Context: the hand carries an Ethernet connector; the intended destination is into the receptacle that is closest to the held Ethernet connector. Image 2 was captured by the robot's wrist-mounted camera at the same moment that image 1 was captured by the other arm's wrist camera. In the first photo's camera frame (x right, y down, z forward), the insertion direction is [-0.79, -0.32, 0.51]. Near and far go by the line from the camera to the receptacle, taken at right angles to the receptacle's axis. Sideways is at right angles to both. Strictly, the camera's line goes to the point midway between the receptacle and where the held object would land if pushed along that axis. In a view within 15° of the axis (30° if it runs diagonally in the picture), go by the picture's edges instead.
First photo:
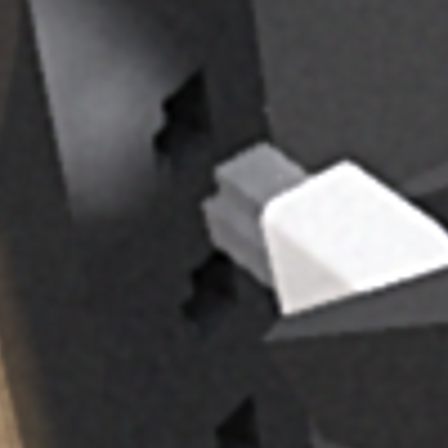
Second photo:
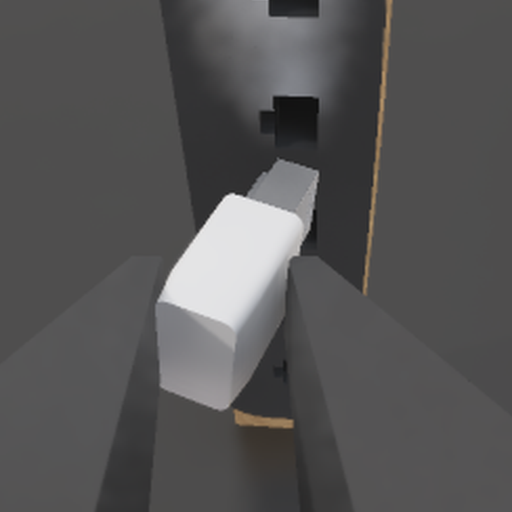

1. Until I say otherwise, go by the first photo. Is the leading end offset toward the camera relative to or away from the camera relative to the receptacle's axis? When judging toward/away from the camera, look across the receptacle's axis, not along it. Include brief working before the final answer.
The first photo: leading end at (249,199), receptacle at (188,122)
The second photo: leading end at (295,193), receptacle at (296,123)
Let g be the gap along the axis, d the offset away from the first photo's camera, and s the offset downward in the first photo
s ≈ 4.2 mm
In the first photo it looks 9.9 mm out along the axis: 0.85 g + 0.53 d = 9.9
In the second photo it looks 0.8 mm across the axis (right is positive): 0.62 d - 0.79 s = 0.8
Solving: g = 7.5 mm, d = 6.6 mm
=> away
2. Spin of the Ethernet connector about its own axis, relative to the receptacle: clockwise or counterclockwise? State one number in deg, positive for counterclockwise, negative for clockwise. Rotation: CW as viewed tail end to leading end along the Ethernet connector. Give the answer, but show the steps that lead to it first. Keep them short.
Across its leading end, its midline runs from (215,217) to (282,181)
Matched to the receptacle, that would run from (216,219) to (282,179)
So it's rolled about 4° clockwise
=> -4
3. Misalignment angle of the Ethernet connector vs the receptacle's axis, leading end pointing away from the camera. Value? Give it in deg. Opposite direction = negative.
21
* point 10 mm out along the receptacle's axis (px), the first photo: (257,159)
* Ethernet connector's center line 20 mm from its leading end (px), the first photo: (346,273)
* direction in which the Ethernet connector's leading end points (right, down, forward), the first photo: [-0.56, -0.24, 0.79]
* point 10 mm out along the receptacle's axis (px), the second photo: (291,172)
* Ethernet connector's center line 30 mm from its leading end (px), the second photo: (217,319)
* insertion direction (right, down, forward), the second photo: [0.12, -0.79, 0.60]
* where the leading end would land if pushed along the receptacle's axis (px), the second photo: (298,157)
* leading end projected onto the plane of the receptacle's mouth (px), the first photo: (197,171)
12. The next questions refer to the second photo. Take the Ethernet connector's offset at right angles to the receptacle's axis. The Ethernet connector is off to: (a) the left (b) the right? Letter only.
b
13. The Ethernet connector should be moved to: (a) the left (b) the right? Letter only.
a
